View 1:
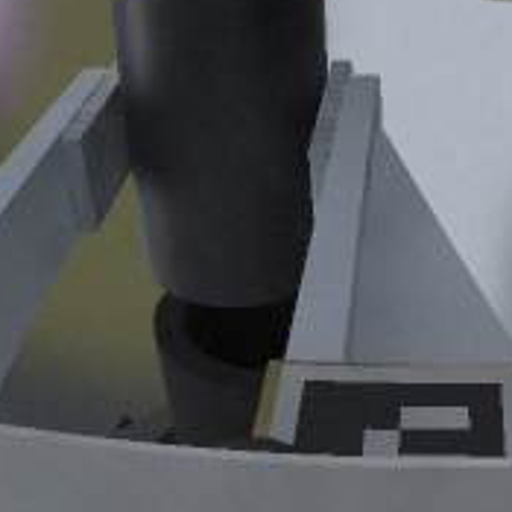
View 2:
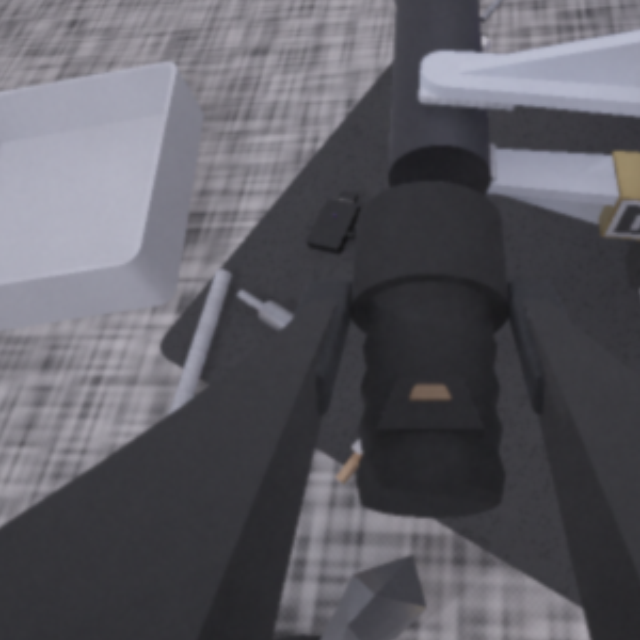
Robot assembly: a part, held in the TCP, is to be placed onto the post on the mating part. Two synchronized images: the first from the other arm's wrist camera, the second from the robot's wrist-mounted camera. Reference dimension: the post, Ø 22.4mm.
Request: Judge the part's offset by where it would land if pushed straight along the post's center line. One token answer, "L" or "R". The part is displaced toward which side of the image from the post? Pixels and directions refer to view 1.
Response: R
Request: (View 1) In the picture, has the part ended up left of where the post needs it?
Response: No
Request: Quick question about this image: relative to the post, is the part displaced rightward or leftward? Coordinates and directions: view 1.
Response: It's displaced rightward.
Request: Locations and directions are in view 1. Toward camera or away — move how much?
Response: 1.4 mm toward the camera.
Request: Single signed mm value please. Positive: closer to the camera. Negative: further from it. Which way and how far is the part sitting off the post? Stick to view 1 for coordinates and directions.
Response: -1.4
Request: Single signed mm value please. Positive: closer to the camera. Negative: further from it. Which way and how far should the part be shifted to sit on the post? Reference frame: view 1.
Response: 1.4
